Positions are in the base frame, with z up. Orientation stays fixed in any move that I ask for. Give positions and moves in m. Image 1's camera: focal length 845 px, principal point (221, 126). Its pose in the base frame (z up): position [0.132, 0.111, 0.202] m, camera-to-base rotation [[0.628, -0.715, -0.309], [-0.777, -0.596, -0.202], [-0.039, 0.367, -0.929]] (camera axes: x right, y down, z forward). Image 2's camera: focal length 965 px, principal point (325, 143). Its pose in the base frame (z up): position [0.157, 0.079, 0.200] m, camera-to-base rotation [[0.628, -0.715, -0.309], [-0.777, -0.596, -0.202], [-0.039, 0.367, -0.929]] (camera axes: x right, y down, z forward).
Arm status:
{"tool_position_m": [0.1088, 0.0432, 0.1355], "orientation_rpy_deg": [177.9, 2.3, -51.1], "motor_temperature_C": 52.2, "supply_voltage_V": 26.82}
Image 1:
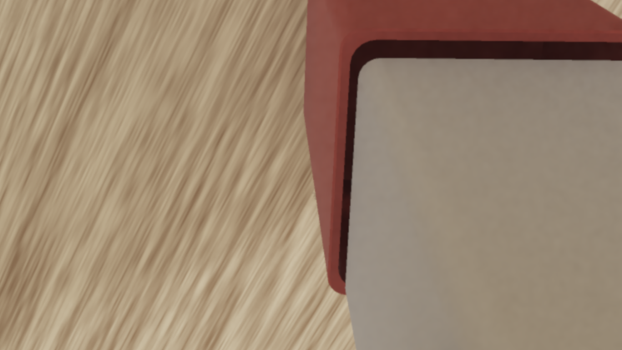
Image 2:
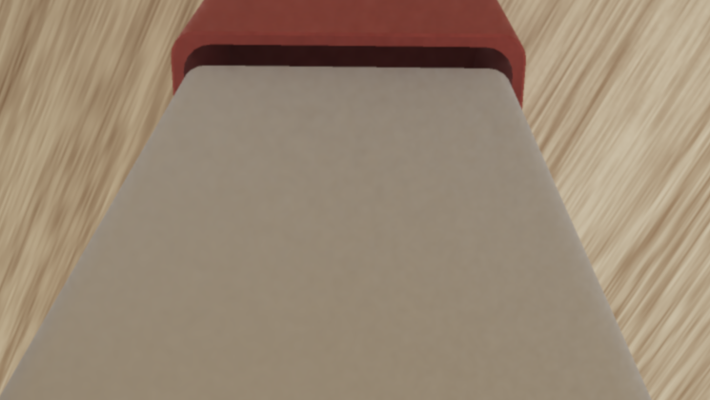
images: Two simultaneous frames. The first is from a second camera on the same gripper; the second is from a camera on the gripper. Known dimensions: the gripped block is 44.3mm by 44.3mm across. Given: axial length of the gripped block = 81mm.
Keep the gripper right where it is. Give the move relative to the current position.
[0.0000, 0.0000, 0.0000]
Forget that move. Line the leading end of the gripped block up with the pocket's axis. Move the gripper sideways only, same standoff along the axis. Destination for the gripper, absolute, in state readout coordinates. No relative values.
[0.1093, 0.0435, 0.1355]
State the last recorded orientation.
[177.9, 2.3, -51.1]
